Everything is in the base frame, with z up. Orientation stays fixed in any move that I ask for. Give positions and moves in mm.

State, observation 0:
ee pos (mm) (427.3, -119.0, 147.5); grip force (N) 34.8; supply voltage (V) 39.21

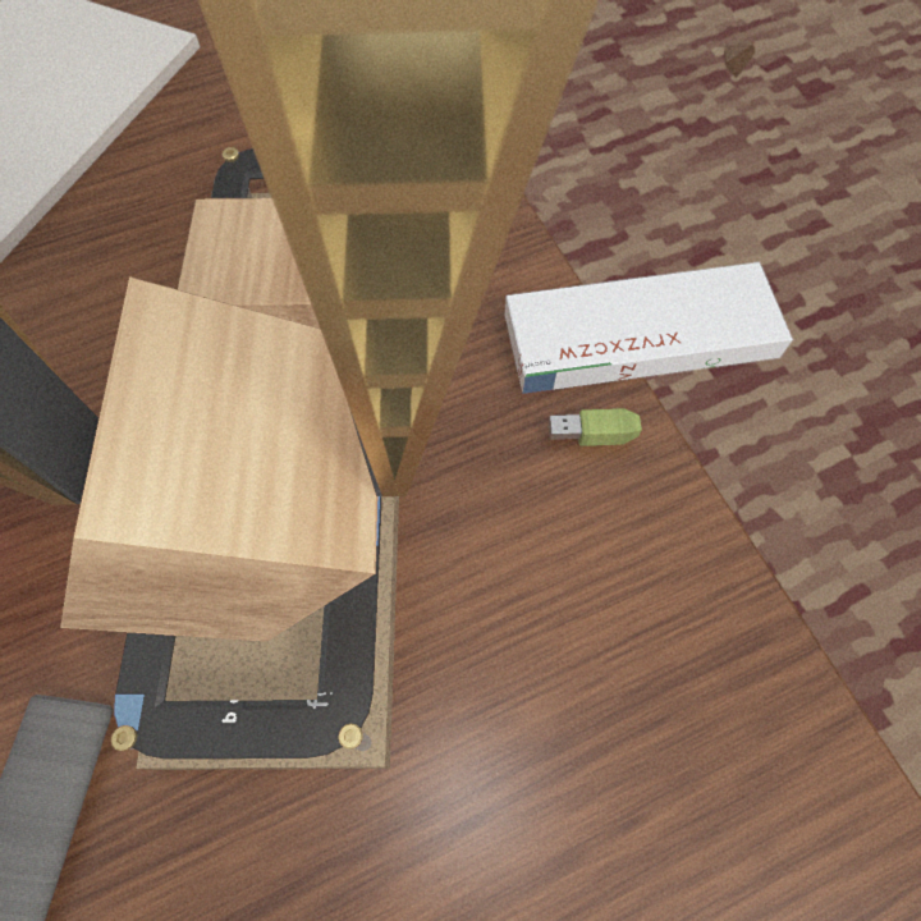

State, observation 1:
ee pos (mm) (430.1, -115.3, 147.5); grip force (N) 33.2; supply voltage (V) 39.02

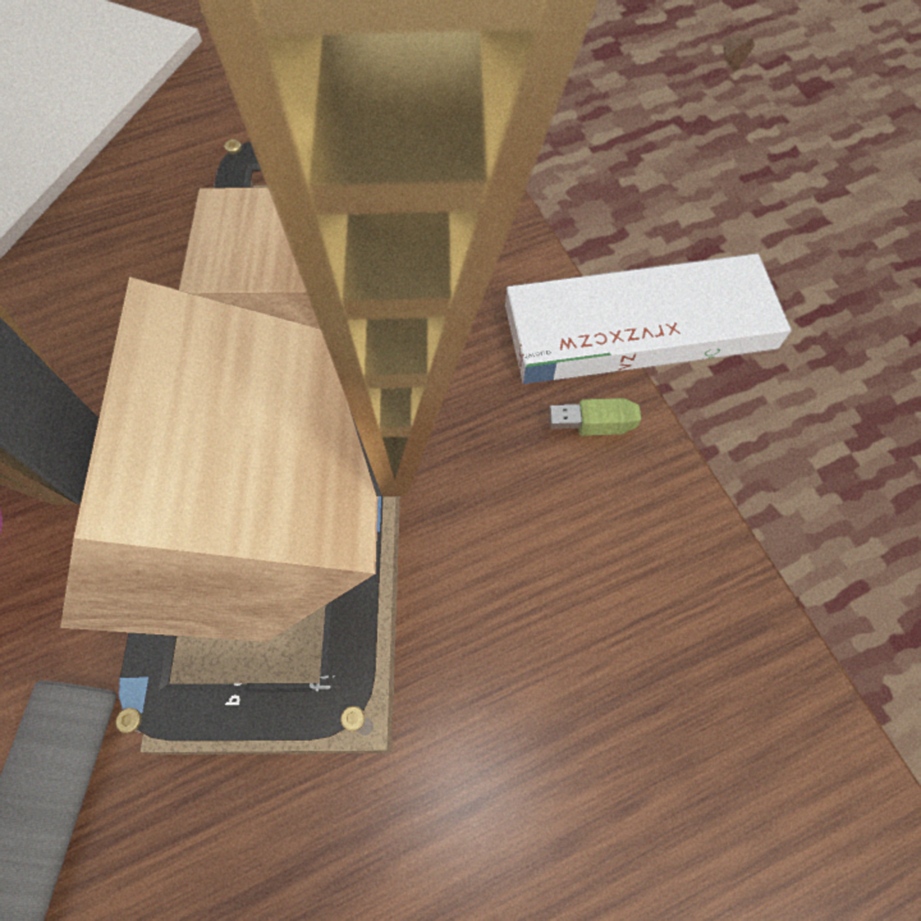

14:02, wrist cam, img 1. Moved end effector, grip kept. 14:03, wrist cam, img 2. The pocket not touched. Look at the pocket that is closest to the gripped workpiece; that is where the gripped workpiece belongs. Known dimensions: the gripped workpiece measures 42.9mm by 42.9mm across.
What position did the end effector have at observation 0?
(427.3, -119.0, 147.5)
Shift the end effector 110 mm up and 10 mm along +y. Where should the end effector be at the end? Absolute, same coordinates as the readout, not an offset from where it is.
(430.1, -105.3, 257.5)
